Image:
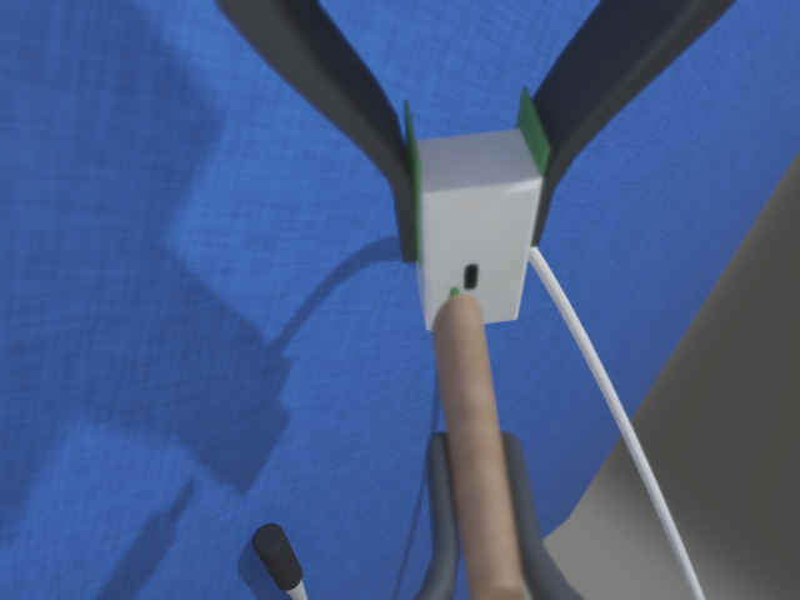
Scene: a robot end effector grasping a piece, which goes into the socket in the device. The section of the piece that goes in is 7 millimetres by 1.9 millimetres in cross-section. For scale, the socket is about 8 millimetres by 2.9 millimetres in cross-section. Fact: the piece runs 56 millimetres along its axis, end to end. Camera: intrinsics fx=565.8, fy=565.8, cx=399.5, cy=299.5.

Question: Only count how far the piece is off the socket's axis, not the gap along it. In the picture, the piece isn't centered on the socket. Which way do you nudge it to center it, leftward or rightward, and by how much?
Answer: Rightward, 5 mm
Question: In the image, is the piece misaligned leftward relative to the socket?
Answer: Yes
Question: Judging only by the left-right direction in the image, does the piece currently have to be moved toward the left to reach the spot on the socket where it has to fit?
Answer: No
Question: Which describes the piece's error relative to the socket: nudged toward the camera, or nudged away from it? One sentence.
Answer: It's nudged away from the camera.
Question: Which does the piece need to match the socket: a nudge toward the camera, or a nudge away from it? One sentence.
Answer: It needs a nudge toward the camera.
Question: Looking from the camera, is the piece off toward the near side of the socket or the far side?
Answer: Far side
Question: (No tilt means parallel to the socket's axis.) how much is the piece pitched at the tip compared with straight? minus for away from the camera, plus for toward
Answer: -9°
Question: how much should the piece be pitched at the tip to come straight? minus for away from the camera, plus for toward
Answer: +9°
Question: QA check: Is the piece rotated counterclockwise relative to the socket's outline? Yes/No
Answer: No
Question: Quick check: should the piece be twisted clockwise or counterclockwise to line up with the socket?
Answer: counterclockwise
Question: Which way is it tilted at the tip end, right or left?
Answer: right
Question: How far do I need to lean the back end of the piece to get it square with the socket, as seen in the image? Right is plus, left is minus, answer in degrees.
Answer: 3°
